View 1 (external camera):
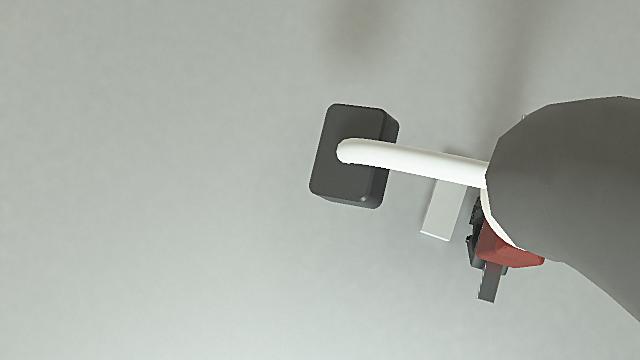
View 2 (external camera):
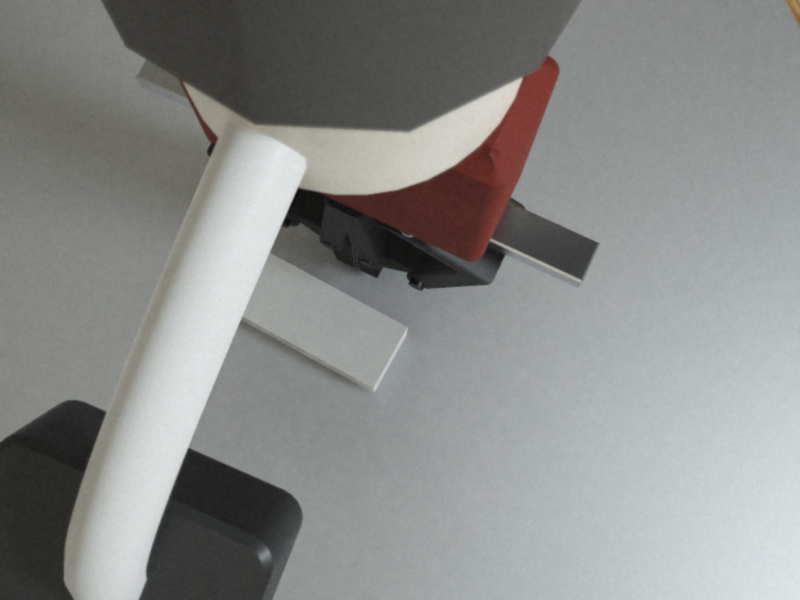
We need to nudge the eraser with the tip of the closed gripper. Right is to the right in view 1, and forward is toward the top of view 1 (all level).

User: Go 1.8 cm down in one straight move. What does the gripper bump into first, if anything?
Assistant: The table
